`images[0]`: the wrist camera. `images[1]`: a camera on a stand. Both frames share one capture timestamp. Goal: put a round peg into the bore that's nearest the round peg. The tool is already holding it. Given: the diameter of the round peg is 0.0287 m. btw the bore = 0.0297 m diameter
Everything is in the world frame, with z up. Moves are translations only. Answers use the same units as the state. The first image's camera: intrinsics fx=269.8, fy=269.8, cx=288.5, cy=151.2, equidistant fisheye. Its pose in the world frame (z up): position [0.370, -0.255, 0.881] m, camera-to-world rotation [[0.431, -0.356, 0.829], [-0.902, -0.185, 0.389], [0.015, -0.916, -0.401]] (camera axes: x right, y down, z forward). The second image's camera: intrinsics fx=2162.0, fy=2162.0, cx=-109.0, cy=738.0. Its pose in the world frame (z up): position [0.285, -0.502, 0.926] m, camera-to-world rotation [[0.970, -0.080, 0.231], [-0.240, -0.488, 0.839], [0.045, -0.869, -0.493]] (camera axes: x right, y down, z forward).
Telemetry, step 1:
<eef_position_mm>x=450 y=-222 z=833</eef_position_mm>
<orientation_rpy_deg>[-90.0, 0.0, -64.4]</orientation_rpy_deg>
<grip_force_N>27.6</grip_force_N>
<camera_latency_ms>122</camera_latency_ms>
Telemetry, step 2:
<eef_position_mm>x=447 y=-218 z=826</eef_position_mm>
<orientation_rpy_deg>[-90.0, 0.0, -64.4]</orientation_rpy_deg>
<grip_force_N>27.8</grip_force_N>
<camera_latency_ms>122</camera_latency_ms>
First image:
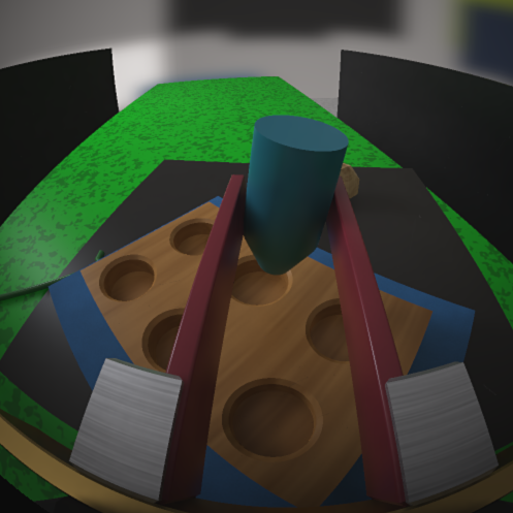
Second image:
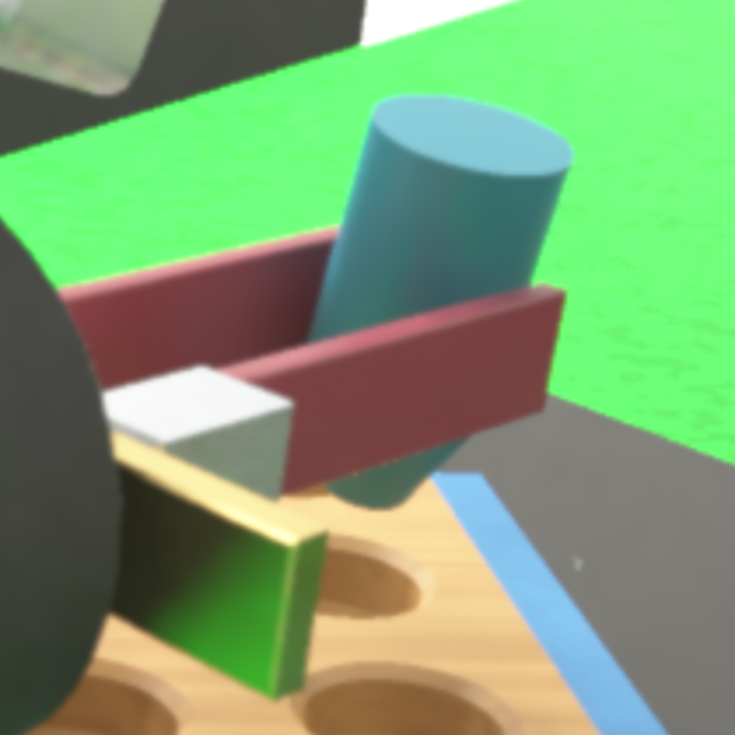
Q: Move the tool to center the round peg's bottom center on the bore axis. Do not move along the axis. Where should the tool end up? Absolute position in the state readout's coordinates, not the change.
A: x=450 y=-207 z=826
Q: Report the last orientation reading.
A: [-90.0, 0.0, -64.4]
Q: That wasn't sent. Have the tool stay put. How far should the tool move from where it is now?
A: x=0 y=0 z=0
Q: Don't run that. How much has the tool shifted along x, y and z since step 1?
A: x=-3 y=4 z=-7
